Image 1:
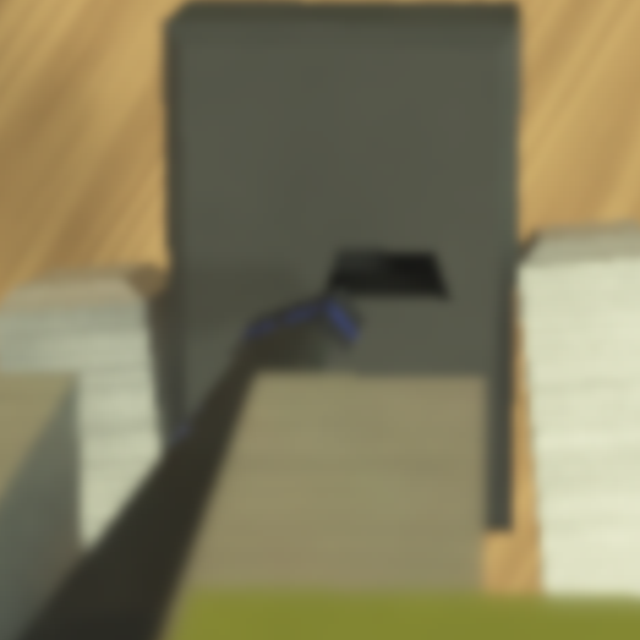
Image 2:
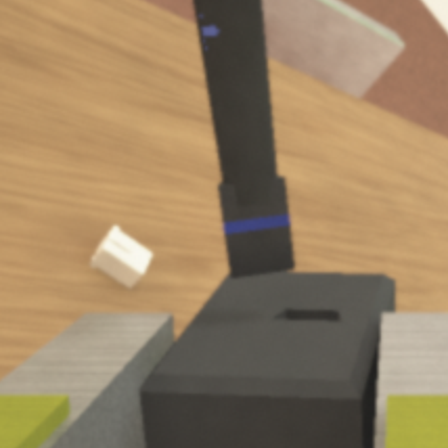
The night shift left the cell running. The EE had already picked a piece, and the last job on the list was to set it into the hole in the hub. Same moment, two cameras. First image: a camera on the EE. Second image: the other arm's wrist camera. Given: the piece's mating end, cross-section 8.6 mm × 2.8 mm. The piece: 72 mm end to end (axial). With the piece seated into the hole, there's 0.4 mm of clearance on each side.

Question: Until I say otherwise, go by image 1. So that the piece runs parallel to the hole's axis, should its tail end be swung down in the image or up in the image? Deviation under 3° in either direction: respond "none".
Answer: none

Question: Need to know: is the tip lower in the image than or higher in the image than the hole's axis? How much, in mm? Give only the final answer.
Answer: Lower, 1.8 mm

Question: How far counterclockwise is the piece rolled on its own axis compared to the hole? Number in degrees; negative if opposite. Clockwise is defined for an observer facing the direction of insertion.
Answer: 21

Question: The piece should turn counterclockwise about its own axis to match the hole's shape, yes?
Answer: No

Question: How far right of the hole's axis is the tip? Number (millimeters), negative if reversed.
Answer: -5.7

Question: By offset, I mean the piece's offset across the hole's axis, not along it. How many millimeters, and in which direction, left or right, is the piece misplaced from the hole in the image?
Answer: 5.7 mm, left

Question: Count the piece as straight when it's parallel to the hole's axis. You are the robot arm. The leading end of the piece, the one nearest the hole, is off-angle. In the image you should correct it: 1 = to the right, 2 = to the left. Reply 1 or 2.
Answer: 2
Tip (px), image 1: (304, 318)
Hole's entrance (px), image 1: (386, 274)
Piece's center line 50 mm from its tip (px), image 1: (181, 522)
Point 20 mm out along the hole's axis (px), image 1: (374, 338)
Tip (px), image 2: (261, 271)
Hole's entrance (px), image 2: (309, 314)
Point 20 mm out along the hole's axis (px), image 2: (301, 170)
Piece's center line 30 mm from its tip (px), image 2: (232, 35)
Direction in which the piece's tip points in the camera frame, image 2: [0.07, 0.93, 0.35]
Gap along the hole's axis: 6.8 mm
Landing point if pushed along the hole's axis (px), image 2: (265, 319)
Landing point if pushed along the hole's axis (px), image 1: (311, 297)

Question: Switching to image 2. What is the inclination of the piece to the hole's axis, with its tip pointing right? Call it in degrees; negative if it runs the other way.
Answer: 3

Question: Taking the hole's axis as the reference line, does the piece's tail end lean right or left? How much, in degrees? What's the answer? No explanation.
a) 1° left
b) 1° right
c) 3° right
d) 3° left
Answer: d

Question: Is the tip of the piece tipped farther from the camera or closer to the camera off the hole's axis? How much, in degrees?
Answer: Closer, 2°

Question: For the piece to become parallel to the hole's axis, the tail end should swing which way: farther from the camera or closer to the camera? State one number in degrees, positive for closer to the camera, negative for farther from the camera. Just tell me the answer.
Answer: 2
